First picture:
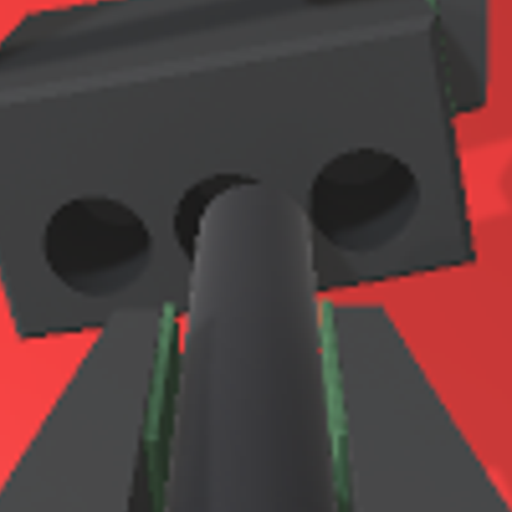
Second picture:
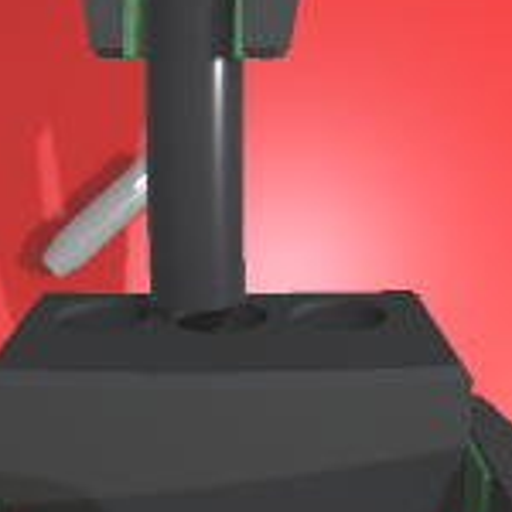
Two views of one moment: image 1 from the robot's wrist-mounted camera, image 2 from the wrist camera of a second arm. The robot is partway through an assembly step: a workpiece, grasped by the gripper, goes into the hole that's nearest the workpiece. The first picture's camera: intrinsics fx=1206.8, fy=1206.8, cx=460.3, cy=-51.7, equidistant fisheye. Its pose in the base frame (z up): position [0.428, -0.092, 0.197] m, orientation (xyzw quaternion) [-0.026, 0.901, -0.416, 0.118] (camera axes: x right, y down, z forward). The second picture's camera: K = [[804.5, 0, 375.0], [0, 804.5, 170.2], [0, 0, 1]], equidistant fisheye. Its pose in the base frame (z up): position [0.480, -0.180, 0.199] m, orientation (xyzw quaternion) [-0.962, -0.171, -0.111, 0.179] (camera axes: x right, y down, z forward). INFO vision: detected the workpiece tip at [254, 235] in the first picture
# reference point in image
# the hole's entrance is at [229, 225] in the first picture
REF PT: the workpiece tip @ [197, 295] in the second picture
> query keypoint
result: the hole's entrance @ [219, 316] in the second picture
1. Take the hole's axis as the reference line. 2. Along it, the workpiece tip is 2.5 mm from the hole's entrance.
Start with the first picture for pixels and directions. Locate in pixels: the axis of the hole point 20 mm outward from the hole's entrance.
[224, 306]
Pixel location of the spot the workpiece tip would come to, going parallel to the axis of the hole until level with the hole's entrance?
[254, 226]
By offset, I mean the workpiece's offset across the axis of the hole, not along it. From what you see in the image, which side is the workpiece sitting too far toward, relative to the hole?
The right
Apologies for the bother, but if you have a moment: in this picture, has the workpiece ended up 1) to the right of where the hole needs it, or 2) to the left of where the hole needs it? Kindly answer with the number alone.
1
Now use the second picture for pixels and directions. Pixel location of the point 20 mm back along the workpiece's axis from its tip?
[194, 138]
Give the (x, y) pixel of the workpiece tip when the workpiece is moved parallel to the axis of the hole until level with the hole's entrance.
[198, 314]
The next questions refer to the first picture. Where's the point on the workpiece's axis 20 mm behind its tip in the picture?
[252, 318]
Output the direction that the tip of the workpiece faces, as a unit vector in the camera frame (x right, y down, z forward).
[-0.15, -0.16, 0.97]
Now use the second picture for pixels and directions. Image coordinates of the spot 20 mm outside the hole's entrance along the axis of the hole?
[216, 159]
